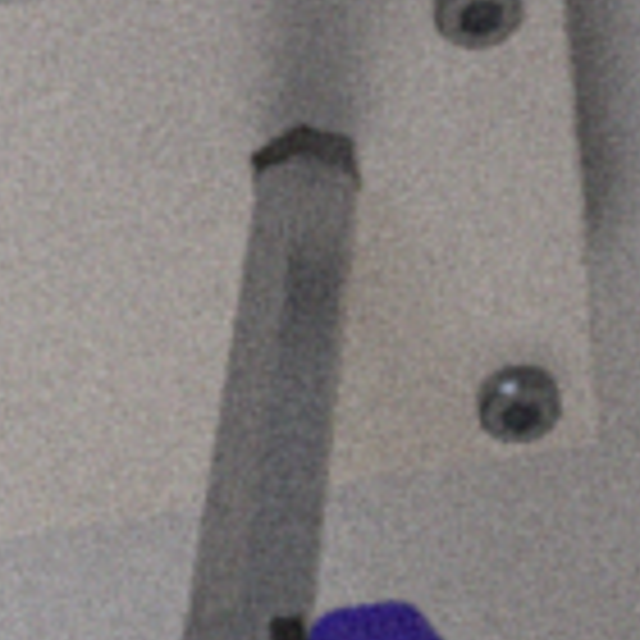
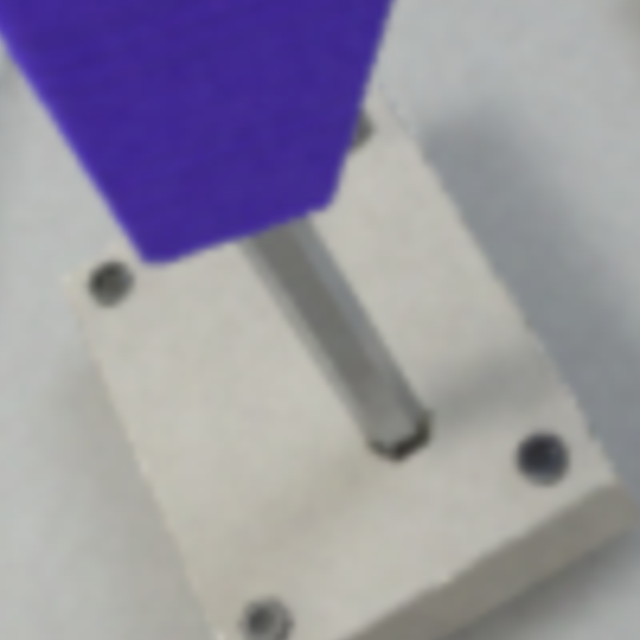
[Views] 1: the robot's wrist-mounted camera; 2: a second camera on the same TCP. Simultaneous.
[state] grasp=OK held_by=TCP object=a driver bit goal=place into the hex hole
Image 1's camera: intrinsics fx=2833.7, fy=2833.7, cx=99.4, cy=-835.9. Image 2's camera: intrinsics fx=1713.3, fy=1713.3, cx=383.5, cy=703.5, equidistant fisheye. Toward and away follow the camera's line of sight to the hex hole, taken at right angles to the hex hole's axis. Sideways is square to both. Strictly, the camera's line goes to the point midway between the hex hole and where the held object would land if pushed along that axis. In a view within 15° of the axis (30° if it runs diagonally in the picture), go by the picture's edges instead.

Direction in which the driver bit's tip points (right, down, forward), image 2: [0.36, 0.45, 0.81]
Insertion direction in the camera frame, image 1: [-0.07, -0.38, 0.92]
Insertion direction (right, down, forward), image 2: [0.34, 0.24, 0.91]
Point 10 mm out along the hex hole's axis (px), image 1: (330, 296)
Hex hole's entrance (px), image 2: (399, 429)
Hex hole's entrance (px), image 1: (305, 172)
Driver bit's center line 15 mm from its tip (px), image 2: (334, 328)
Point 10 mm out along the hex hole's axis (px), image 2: (364, 389)
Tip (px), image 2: (393, 421)
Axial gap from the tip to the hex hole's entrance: 1.8 mm
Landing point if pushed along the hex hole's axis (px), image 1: (304, 172)
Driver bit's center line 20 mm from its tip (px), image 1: (273, 446)
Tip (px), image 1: (308, 193)
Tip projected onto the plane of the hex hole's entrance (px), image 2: (399, 428)
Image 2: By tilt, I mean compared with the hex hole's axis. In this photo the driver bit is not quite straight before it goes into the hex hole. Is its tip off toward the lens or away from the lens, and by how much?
Toward the lens, 12°
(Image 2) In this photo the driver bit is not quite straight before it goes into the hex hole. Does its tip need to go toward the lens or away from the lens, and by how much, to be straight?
Away from the lens, 12°
